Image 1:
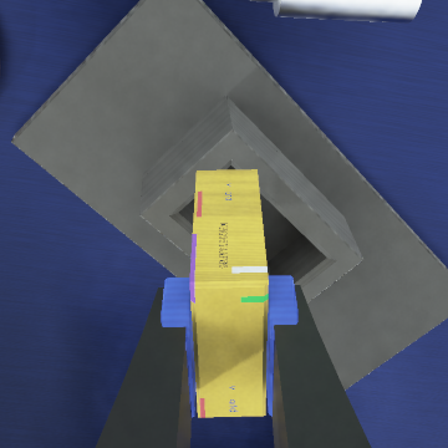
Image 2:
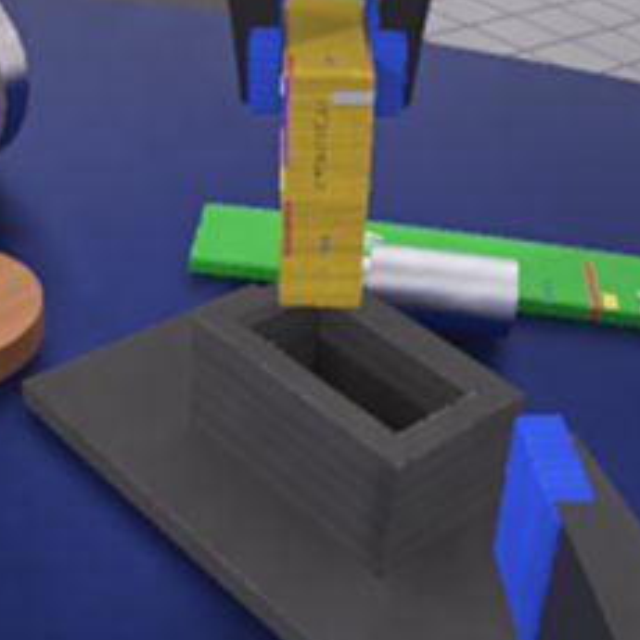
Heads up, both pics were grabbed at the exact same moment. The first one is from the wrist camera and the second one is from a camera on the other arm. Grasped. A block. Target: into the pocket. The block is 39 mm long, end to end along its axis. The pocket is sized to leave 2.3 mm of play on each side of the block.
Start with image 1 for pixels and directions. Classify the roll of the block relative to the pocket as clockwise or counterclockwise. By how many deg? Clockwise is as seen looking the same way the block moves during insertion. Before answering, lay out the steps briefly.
Across its leading end, its midline runs from (203, 232) to (253, 231)
Matched to the pocket, that would run from (210, 246) to (246, 217)
So it's rolled about 42° clockwise
=> Clockwise, 42°

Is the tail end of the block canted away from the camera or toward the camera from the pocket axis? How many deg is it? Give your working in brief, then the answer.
Leading end at (228, 232)
30 mm back along its center line: (229, 321)
If it were straight, that would be at (239, 315)
The difference has a component of 4.8 px away from the camera
At about 4.55 px/mm, that's 4.8 / 4.55 = 1.1 mm
Its tail end leans asin(1.1 / 30) = 2° that way, so its leading end points toward the camera
=> Away, 2°

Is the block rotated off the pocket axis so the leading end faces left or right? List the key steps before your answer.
Leading end at (228, 232)
30 mm back along its center line: (229, 321)
If it were straight, that would be at (239, 315)
The difference has a component of 11.1 px left
At about 5.66 px/mm, that's 11.1 / 5.66 = 2.0 mm
Its tail end leans asin(2.0 / 30) = 4° that way, so its leading end points right
=> Right

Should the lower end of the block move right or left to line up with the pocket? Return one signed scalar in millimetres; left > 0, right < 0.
-5.8

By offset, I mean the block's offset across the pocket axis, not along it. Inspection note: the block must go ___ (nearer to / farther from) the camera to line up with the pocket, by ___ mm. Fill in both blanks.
Farther from, 10.1 mm

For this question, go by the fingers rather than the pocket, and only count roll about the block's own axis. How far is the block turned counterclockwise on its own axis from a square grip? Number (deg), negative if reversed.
0
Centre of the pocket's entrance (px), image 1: (255, 239)
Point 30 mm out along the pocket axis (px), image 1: (271, 313)
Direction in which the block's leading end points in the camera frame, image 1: [-0.02, -0.58, 0.82]
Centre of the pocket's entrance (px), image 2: (356, 352)
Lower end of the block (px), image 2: (318, 254)
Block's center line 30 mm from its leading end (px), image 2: (324, 85)
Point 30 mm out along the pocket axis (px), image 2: (379, 187)
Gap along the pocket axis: 12.3 mm
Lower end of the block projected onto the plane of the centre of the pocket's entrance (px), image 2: (311, 317)
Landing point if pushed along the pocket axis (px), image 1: (224, 205)

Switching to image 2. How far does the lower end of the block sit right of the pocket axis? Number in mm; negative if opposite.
-8.1

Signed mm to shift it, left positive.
-8.1 mm
